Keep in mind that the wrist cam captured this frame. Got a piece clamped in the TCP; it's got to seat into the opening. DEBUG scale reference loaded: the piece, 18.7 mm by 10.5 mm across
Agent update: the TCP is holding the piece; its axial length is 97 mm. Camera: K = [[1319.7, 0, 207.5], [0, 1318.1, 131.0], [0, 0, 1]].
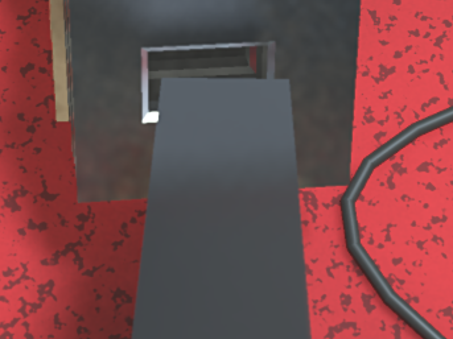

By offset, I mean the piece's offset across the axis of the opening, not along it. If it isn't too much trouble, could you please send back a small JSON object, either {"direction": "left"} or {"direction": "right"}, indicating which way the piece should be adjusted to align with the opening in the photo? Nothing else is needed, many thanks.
{"direction": "left"}
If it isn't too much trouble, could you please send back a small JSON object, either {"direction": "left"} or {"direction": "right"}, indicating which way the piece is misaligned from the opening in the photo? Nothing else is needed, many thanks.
{"direction": "right"}
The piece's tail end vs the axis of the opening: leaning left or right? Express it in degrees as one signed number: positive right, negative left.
-8.7
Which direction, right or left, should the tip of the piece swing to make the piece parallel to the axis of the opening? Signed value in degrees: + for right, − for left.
-8.7
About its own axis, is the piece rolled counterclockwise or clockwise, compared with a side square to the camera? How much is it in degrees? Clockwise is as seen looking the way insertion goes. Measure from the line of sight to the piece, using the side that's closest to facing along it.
0.0°
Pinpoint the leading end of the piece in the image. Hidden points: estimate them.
(224, 110)
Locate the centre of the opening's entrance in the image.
(208, 82)
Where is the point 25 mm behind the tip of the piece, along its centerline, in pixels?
(223, 194)
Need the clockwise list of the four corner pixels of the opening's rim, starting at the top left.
(147, 53), (269, 47), (267, 109), (148, 115)
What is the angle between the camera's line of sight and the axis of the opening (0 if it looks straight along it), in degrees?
26.1
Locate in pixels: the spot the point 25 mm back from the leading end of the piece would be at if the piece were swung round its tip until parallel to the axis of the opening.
(253, 192)
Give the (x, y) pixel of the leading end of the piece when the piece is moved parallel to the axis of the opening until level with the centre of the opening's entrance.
(213, 78)
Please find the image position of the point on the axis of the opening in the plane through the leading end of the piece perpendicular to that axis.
(219, 114)
